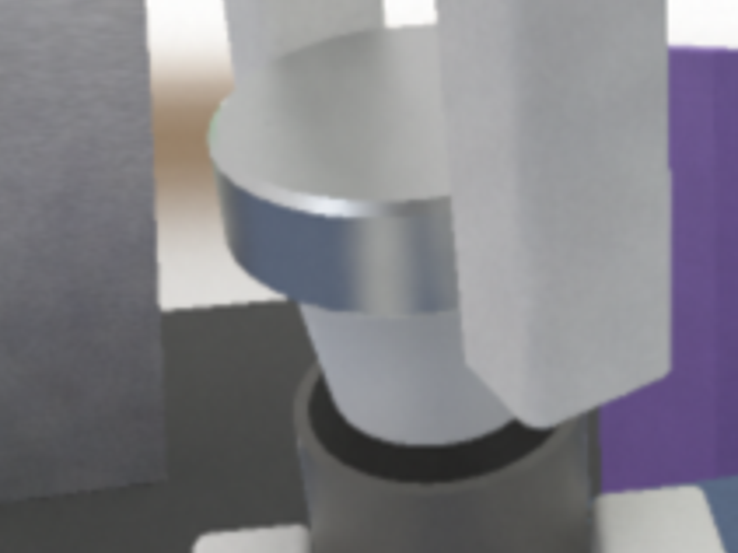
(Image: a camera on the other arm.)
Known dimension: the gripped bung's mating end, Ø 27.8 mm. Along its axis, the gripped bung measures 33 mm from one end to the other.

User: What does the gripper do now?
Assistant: It's lined up and straight, so slide it straight in.
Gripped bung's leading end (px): [437, 376]
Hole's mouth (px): [439, 394]
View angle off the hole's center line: 52°
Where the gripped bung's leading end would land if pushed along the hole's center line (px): [439, 395]
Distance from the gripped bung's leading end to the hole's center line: 0.1 mm
